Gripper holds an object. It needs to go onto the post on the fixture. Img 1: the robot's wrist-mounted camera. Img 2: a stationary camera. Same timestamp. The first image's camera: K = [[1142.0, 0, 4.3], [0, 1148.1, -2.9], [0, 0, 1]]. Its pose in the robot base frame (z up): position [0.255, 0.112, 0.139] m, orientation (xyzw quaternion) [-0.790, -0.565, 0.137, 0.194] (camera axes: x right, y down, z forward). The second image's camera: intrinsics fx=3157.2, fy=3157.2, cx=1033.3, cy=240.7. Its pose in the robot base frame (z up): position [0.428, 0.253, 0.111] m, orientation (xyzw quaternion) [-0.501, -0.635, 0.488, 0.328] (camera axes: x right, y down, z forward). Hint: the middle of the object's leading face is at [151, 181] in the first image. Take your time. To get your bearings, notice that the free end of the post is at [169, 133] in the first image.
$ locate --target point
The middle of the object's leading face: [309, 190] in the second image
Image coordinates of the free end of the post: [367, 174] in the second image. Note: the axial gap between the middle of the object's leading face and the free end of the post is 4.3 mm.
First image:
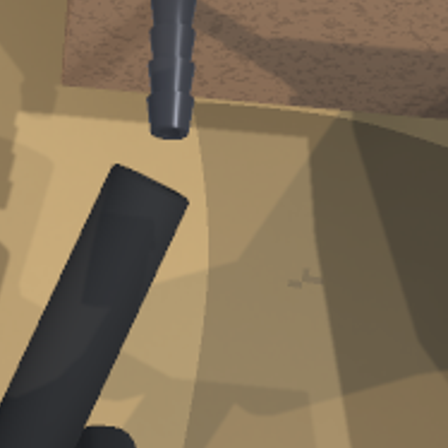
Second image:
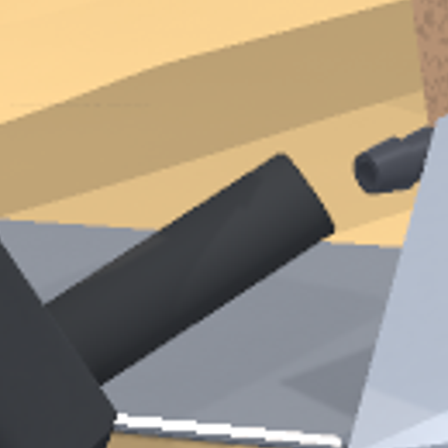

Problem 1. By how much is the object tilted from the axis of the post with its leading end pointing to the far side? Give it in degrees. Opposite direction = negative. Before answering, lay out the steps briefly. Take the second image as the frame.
If it were straight, the object would be seen about 57° from end-on
It's seen about 85° from end-on
Its back end leans 85 - 57 = 28° to the far side, so its leading end points to the near side
Answer: -28

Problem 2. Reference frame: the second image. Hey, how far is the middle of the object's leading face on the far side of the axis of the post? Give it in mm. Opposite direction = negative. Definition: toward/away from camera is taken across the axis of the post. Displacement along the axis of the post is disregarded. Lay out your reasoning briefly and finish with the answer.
The second image: leading end at [309, 190], post at [367, 174]
The first image: leading end at [151, 181], post at [169, 133]
Let g be the gap along the axis, d the offset away from the second image's camera, and s the offset downward in the second image
s ≈ -0.2 mm
In the second image it looks 4.3 mm out along the axis: 0.83 g + 0.56 d = 4.3
In the first image it looks -1.3 mm across the axis (right is positive): -0.98 d + 0.21 s = -1.3
Solving: g = 4.3 mm, d = 1.3 mm
Answer: +1.3

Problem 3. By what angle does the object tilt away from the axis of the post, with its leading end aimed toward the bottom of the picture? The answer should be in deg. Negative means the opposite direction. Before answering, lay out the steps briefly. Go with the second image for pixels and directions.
Leading end at [309, 190]
10 mm back along its center line: [193, 266]
If it were straight, that would be at [196, 228]
The difference has a component of 35.9 px toward the bottom of the picture
At about 13.84 px/mm, that's 35.9 / 13.84 = 2.6 mm
Its back end leans asin(2.6 / 10) = 15° that way, so its leading end points toward the top of the picture
Answer: -15
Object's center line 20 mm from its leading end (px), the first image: [50, 397]
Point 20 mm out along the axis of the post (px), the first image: [162, 375]
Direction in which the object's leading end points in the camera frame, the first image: [0.43, -0.90, 0.03]
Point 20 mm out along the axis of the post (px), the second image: [139, 249]
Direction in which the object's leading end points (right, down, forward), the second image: [0.79, -0.56, 0.25]
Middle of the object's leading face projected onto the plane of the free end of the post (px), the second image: [356, 175]
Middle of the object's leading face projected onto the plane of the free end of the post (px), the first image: [153, 133]

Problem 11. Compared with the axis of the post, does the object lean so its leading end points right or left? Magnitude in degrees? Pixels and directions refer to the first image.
Right, 23 degrees
